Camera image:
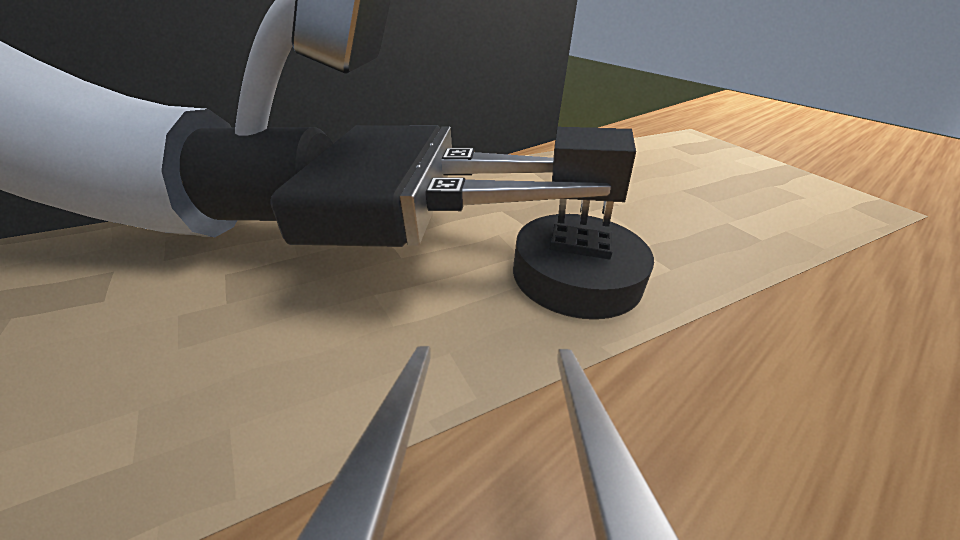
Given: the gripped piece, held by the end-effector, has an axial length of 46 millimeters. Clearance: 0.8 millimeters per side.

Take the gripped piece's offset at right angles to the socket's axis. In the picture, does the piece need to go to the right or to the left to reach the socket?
It needs to go to the right.
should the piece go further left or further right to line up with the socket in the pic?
further right
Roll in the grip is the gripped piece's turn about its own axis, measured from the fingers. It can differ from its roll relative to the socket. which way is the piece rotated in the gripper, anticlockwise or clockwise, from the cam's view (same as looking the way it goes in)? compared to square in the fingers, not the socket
clockwise
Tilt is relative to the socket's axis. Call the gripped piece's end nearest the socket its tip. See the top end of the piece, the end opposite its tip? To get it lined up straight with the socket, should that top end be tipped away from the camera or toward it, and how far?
Away from the camera, 7 degrees.
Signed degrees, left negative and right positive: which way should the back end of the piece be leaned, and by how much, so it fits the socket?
+4°
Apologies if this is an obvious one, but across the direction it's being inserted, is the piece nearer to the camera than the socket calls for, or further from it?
further
